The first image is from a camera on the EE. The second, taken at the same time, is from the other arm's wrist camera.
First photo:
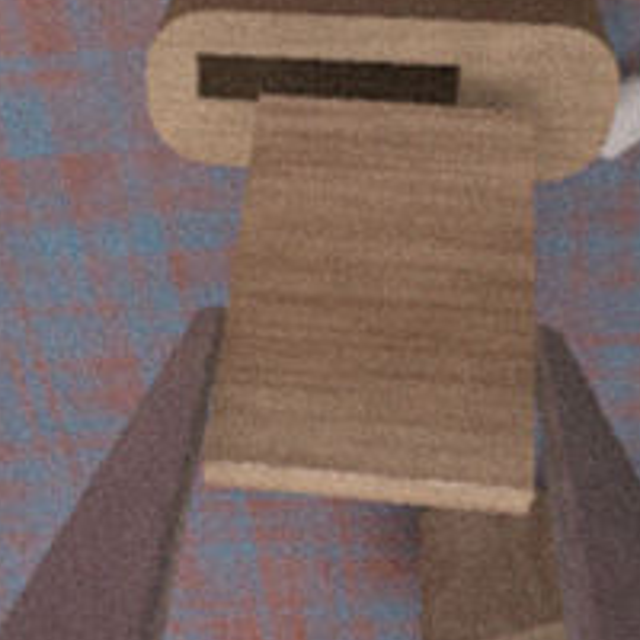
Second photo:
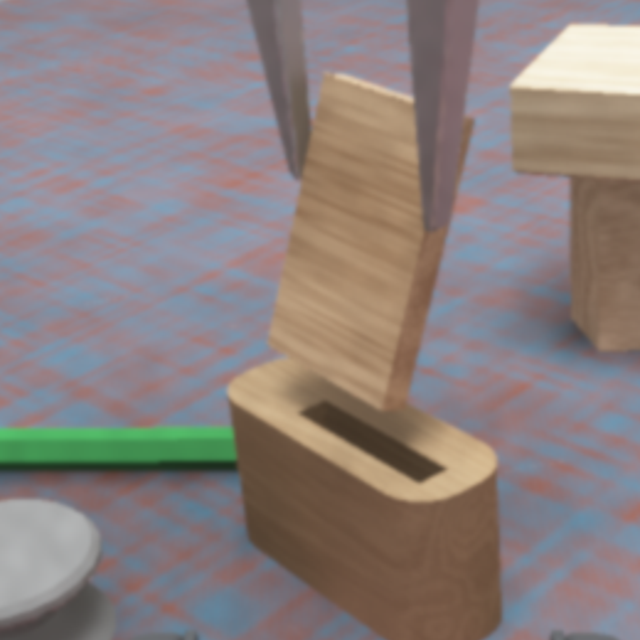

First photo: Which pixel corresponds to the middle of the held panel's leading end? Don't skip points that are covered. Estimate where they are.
(393, 117)
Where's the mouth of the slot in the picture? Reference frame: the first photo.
(326, 82)
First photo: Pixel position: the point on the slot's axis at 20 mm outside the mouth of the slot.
(319, 147)
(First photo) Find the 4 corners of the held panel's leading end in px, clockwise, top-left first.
(260, 93), (533, 111), (526, 141), (261, 123)
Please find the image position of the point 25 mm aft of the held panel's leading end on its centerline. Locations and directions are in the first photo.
(382, 262)
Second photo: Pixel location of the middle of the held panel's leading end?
(333, 376)
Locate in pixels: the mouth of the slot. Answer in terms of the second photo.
(369, 439)
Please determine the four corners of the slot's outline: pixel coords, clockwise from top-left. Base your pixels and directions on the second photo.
(296, 413), (325, 400), (448, 469), (419, 484)
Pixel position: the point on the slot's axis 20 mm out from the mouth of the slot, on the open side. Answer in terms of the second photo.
(362, 351)
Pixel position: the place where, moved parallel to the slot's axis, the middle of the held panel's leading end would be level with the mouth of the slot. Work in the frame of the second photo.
(337, 423)
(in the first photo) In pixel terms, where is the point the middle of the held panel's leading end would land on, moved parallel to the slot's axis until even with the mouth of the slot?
(394, 83)
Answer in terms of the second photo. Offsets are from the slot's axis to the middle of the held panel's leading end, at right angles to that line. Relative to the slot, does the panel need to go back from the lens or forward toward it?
Forward toward the lens, 7.9 mm.
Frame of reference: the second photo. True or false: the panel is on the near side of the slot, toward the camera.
False
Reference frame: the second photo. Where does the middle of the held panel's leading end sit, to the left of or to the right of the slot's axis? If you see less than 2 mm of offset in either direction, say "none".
Left
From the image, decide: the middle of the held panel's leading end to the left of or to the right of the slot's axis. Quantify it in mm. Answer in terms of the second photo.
Left, 6.1 mm
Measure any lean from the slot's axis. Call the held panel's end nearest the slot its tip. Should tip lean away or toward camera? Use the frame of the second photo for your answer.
away
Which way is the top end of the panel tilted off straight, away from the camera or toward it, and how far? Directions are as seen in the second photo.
Away from the camera, 11 degrees
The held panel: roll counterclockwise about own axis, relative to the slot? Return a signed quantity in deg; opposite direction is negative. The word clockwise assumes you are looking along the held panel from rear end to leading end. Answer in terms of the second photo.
0
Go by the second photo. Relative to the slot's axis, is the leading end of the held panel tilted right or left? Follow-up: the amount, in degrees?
Left, 17 deg
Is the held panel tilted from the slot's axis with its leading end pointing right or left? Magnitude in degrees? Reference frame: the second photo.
Left, 17 deg
